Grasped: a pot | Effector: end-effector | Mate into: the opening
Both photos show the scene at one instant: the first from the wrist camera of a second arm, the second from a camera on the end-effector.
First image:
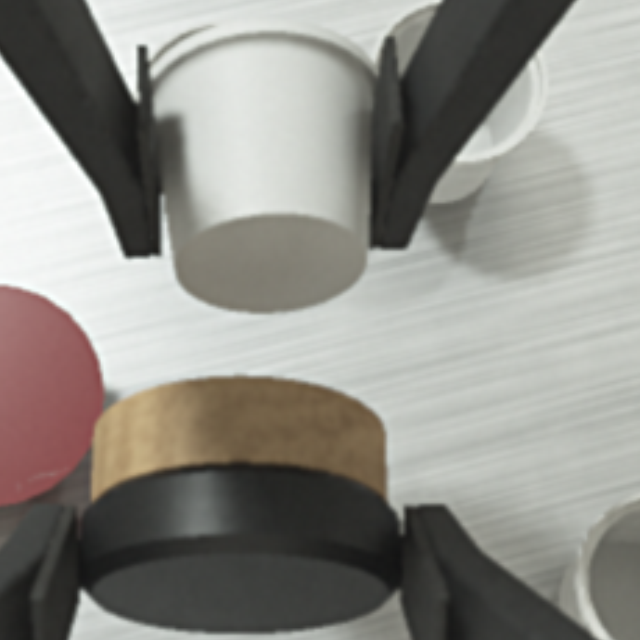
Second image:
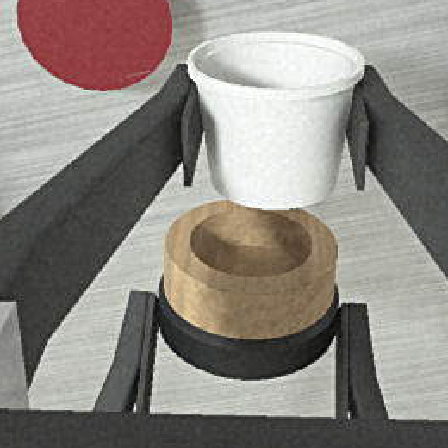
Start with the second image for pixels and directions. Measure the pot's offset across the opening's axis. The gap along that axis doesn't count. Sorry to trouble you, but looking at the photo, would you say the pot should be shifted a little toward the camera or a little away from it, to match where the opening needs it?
away
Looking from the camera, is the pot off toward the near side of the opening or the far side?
Near side
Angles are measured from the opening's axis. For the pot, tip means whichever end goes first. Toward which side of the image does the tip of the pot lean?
Right
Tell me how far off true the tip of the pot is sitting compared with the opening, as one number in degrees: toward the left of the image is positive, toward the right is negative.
-2°
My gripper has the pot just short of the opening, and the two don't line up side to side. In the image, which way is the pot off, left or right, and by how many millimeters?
Right, 4.4 mm
